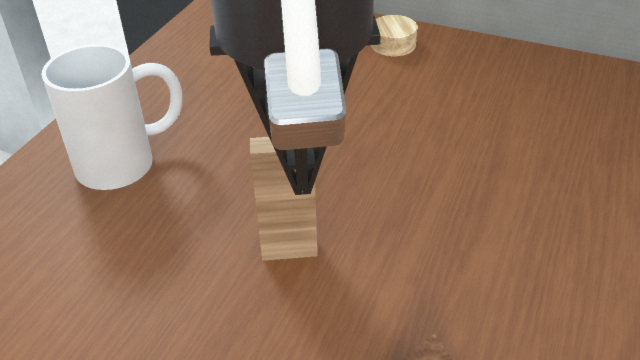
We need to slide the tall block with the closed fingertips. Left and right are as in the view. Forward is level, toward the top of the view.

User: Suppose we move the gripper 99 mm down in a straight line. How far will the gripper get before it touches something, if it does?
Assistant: About 90 mm
